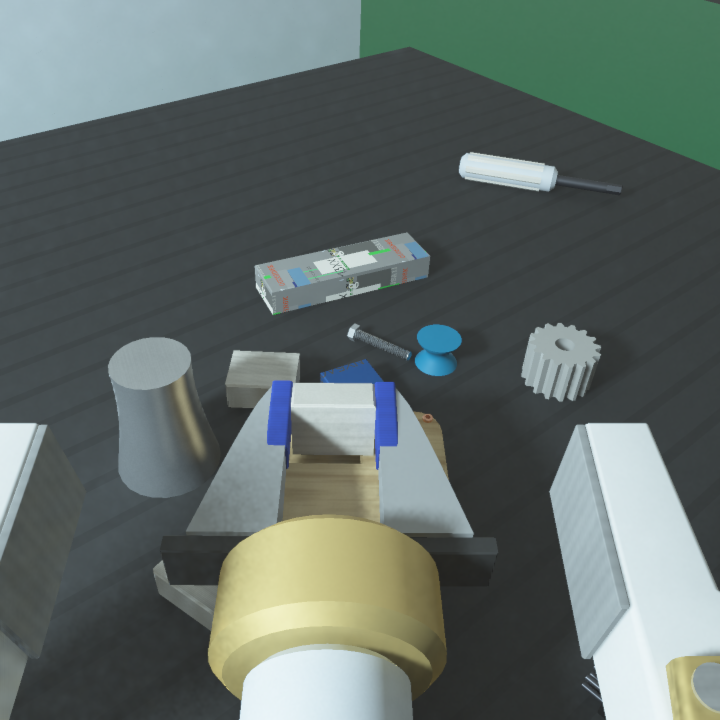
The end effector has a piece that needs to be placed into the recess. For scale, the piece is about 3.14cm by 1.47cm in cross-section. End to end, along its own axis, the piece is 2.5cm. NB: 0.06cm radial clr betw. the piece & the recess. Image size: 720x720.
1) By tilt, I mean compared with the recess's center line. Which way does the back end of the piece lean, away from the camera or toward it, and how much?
Away from the camera, 5 degrees.

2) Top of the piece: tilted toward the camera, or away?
Away

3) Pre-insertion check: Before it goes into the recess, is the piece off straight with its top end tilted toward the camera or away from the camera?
Its top end is tilted 5° away from the camera.

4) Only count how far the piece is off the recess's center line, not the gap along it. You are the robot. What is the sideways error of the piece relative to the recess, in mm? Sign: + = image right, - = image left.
+5.6 mm

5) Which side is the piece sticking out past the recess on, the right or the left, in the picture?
right

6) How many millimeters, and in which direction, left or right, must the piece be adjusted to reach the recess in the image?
5.6 mm, left
